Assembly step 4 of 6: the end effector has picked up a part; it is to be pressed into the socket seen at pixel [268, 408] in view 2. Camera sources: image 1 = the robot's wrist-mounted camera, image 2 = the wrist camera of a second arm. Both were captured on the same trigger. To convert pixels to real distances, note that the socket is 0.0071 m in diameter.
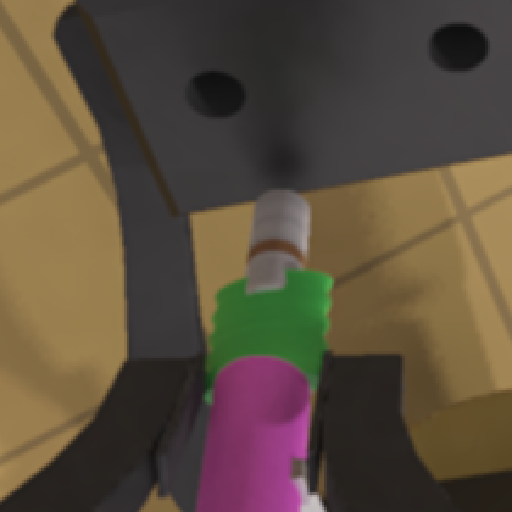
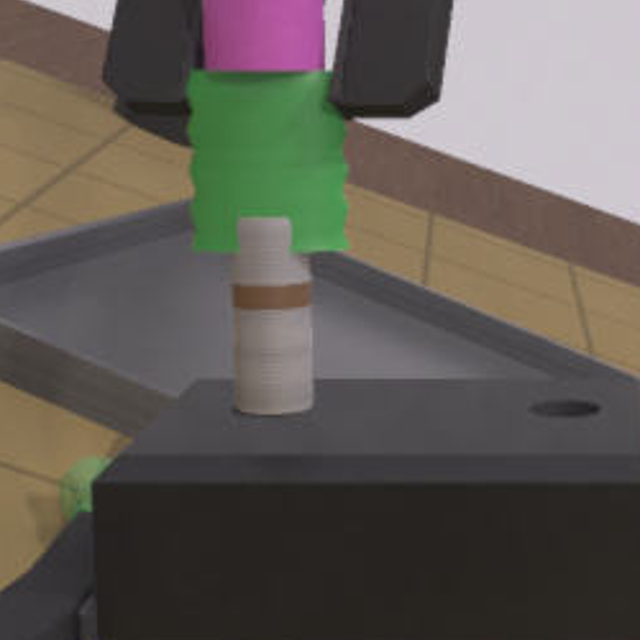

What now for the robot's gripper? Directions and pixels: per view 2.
Move the part 0.06 cm left and 1.63 cm to the far side. Then guide it straight in.
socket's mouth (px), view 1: (215, 95)
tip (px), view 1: (281, 210)
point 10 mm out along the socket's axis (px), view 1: (207, 149)
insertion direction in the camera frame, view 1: [-0.02, -0.63, 0.78]
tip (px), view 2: (274, 406)
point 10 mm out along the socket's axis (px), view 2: (265, 309)
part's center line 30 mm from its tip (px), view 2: (265, 67)
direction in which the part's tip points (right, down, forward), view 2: [0.00, 0.99, 0.13]
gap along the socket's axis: 0.40 cm
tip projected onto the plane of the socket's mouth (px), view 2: (276, 450)
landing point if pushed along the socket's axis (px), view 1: (283, 188)

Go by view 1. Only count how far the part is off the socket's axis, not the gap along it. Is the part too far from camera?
Yes

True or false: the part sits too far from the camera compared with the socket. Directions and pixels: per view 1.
True
